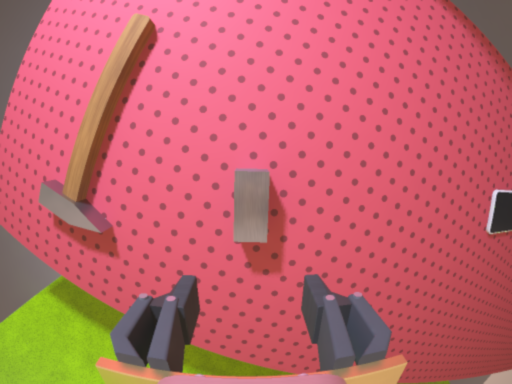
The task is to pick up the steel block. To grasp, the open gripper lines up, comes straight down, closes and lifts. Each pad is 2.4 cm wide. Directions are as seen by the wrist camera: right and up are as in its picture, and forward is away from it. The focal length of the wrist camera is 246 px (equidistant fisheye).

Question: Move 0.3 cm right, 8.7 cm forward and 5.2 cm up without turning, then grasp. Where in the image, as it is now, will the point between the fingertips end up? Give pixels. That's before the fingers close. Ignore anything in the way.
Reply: [255, 202]

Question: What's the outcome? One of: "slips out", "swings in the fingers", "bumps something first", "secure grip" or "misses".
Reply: secure grip

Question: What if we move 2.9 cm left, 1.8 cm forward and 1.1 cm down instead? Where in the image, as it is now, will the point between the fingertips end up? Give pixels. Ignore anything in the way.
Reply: [209, 297]

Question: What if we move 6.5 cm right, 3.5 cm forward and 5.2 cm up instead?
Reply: [339, 204]
